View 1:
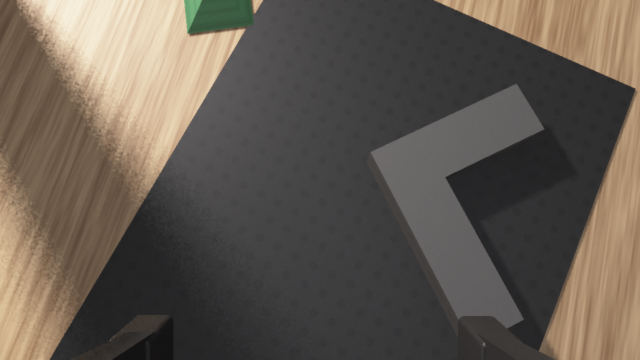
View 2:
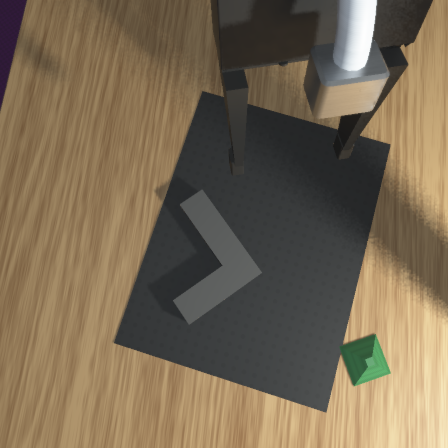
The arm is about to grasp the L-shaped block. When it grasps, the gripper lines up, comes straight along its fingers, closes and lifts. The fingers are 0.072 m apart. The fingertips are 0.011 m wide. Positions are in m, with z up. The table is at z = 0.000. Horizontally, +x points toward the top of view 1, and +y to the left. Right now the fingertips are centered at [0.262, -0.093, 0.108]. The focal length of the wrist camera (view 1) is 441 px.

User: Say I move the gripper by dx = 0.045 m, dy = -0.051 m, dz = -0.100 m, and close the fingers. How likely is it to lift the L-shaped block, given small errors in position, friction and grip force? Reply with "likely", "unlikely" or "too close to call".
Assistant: likely

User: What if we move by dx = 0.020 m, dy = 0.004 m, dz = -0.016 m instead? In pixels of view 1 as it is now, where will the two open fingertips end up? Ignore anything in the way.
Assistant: [181, 263] and [421, 264]

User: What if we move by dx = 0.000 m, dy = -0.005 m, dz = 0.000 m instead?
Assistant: [193, 341] and [476, 342]

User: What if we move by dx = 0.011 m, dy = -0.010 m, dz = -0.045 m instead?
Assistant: [244, 291] and [444, 292]
